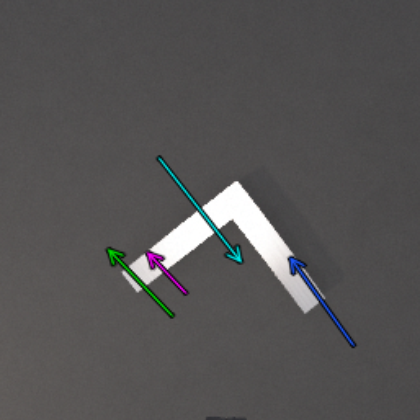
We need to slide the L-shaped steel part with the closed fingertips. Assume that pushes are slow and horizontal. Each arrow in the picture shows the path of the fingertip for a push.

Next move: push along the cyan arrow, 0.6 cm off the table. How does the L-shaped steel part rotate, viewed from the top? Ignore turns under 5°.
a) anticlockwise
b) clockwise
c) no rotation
c
